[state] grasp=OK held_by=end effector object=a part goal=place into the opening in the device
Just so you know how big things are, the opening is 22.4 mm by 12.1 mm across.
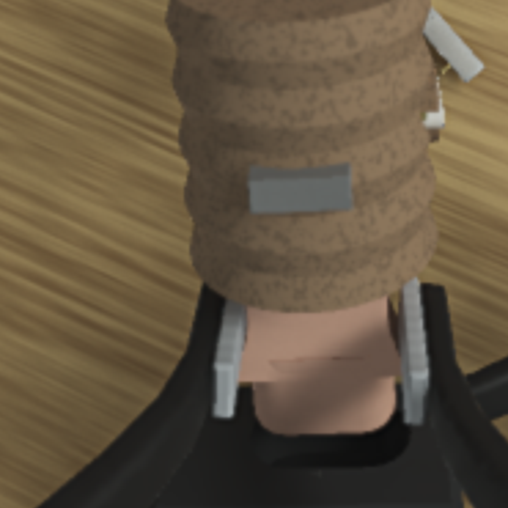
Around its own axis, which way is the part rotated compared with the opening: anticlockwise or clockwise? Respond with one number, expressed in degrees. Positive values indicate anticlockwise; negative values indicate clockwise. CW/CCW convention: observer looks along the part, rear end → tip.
1.5
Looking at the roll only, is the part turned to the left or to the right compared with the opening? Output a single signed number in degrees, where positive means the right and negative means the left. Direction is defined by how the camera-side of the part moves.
1.5
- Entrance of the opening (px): (330, 433)
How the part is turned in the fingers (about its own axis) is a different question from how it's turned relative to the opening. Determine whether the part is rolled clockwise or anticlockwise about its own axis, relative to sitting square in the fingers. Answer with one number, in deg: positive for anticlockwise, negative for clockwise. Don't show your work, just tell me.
0.2
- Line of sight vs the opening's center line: 46.9°
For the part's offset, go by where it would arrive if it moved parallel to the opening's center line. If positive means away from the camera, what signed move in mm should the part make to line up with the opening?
-2.0 mm
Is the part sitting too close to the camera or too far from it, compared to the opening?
Too far
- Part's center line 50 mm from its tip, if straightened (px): (303, 88)
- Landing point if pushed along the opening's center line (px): (326, 423)
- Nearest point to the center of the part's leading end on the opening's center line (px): (329, 419)
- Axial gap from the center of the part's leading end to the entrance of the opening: 2.4 mm
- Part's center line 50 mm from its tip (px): (303, 86)
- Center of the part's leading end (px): (325, 409)
